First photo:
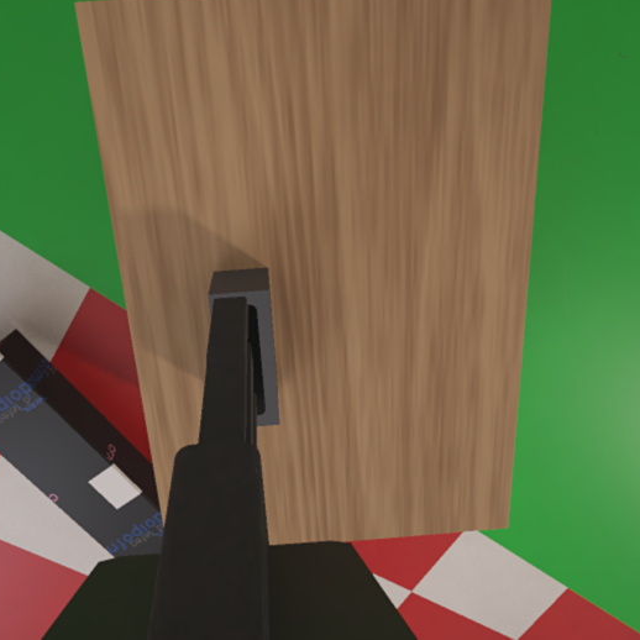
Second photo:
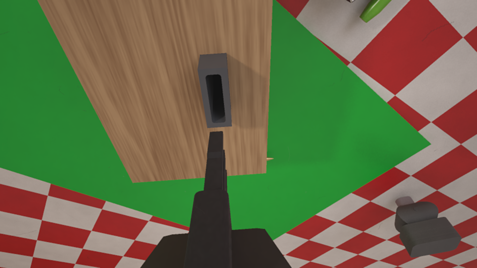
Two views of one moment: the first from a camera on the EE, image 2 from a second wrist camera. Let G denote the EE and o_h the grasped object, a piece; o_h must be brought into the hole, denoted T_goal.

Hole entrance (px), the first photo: [245, 362]
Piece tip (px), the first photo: [236, 353]
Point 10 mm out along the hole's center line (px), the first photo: [244, 391]
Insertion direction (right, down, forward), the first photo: [-0.04, -0.35, 0.93]
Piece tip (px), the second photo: [218, 153]
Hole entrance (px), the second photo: [216, 100]
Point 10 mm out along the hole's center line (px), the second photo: [215, 116]
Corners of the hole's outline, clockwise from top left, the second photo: [205, 75], [220, 74], [225, 122], [212, 123]
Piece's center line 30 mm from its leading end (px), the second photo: [215, 229]
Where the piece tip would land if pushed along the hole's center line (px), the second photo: [219, 122]
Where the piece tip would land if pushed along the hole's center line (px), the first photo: [239, 307]
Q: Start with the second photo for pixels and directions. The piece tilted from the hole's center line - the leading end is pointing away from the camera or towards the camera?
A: Away
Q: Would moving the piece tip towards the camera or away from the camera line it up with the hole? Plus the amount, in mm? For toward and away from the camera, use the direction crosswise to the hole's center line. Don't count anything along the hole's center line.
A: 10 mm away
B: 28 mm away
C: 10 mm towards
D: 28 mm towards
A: C
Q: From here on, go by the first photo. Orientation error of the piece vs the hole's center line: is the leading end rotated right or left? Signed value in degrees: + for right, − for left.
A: -1
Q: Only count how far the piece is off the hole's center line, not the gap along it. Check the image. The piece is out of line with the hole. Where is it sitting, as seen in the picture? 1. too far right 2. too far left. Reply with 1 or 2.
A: 2
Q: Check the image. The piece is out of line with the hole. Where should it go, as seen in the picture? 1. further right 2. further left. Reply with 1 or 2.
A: 1
